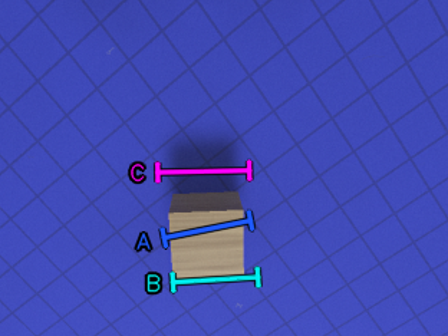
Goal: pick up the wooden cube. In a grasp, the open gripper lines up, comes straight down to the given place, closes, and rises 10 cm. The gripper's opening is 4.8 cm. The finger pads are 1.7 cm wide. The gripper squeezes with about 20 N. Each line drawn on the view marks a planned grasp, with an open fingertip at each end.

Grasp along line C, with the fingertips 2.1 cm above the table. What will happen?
The fingers miss it, and close on air.
